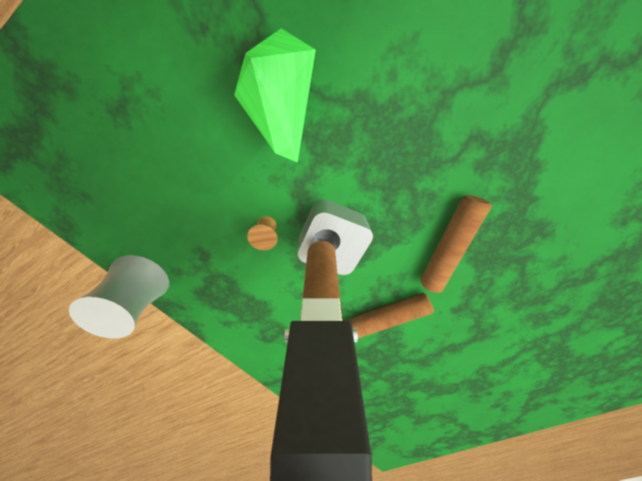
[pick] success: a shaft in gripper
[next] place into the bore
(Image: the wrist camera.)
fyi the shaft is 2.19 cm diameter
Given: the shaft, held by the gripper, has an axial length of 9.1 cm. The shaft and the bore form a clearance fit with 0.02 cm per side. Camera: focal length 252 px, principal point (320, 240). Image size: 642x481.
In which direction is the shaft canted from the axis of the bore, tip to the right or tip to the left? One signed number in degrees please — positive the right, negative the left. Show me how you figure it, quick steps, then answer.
Tip at (321, 252)
50 mm back along its center line: (321, 294)
If it were straight, that would be at (324, 297)
The difference has a component of 2.5 px to the left
At about 1.67 px/mm, that's 2.5 / 1.67 = 1.5 mm
Its rear end leans asin(1.5 / 50) = 2° that way, so its tip points to the right
Answer: 2
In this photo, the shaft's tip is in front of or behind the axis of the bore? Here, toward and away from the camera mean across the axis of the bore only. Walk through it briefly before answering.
Tip at (321, 252), bore at (326, 241)
Gap along the axis ≈ 5.7 mm
Pushed straight in, it lands at (321, 248)
Its miss has a component of 6.0 px away from the viewer
Scale that way ≈ 1.08 px/mm
Offset = 6.0 / 1.08 = 5.6 mm
Answer: behind
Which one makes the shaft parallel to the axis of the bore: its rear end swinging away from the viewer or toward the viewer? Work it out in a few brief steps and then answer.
If it were straight, the shaft would be seen about 34° from end-on
It's seen about 30° from end-on
Its rear end leans 34 - 30 = 4° toward the viewer, so its tip points away from the viewer
Answer: away
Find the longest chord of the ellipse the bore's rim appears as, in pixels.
29
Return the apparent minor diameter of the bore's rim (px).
24
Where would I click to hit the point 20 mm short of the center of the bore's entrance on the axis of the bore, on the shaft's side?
(327, 256)
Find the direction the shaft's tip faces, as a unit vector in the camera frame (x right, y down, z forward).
[0.00, -0.46, 0.89]
